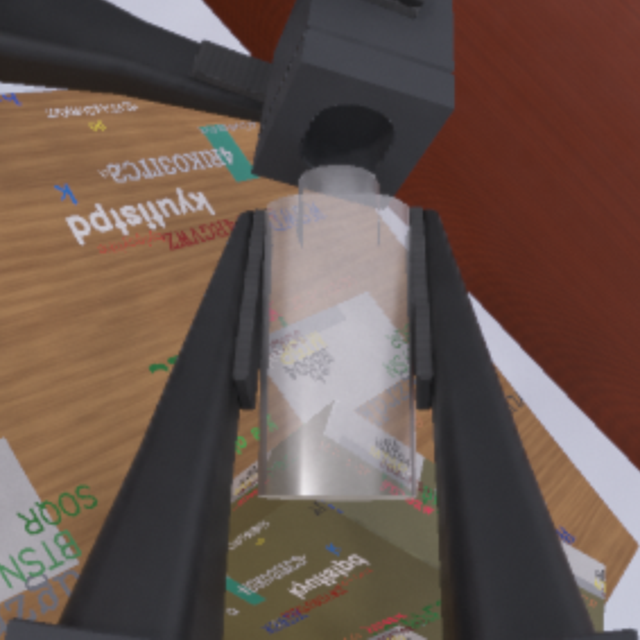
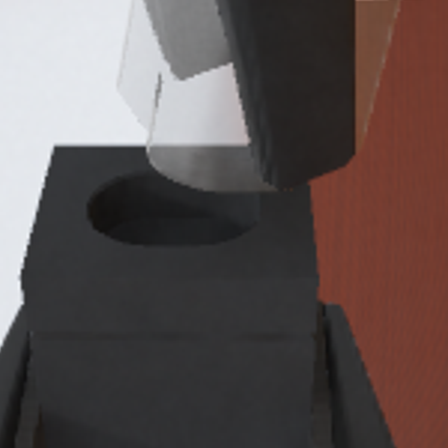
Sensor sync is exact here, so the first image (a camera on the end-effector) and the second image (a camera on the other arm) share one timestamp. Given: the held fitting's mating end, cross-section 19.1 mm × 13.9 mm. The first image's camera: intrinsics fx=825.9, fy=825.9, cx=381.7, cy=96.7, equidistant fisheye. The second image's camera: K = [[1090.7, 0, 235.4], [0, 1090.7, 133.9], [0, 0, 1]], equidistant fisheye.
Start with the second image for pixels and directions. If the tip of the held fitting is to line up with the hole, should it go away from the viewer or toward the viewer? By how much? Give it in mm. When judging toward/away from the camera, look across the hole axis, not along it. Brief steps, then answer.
The second image: tip at (226, 165), hole at (173, 206)
The first image: tip at (339, 186), hole at (346, 143)
Let g be the gap along the axis, d the offset away from the second image's camera, and s the offset to the right in the second image
s ≈ 6.1 mm
In the second image it looks 4.4 mm out along the axis: 0.82 g + 0.57 d - 0.02 s = 4.4
In the first image it looks -0.6 mm across the axis (right is positive): 0.97 d - 0.24 s = -0.6
Solving: g = 4.9 mm, d = 0.9 mm
Final answer: Toward, 0.9 mm
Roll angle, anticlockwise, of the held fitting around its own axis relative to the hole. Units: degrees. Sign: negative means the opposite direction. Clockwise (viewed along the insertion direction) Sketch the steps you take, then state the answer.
Across its tip, its midline runs from (152, 164) to (296, 166)
Matched to the hole, that would run from (148, 151) to (303, 179)
So it's rolled about 21° anticlockwise
Final answer: 21
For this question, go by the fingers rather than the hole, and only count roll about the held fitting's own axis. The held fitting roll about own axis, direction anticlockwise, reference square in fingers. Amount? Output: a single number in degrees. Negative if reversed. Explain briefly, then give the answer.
Across its tip, its midline runs from (152, 164) to (296, 166)
Square in the fingers, that would run from (152, 164) to (296, 166)
So it's rolled about 0°
Final answer: 0
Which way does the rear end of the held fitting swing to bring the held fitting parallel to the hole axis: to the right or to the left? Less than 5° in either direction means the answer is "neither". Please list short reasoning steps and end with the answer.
Tip at (226, 165)
10 mm back along its center line: (244, 83)
If it were straight, that would be at (226, 87)
The difference has a component of 18.8 px to the right
At about 9.16 px/mm, that's 18.8 / 9.16 = 2.1 mm
Its rear end leans asin(2.1 / 10) = 12° that way, so its tip points to the left
Final answer: Left
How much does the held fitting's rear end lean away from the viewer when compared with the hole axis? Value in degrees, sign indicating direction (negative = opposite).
8
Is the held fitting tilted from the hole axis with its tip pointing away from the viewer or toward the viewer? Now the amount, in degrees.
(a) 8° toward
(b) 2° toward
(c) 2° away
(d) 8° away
a
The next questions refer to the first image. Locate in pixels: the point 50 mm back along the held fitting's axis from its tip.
(338, 476)
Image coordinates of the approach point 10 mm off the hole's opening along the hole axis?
(342, 189)
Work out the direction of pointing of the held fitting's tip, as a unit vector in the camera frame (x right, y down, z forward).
[-0.01, -0.87, 0.49]
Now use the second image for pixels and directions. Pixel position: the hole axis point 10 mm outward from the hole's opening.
(171, 131)
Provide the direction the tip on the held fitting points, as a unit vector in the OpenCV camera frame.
[-0.20, 0.90, 0.38]
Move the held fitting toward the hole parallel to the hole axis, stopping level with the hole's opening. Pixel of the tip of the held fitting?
(227, 200)
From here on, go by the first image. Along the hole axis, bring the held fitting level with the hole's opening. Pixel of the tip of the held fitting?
(341, 165)
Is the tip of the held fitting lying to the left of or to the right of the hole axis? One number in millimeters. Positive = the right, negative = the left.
-0.6
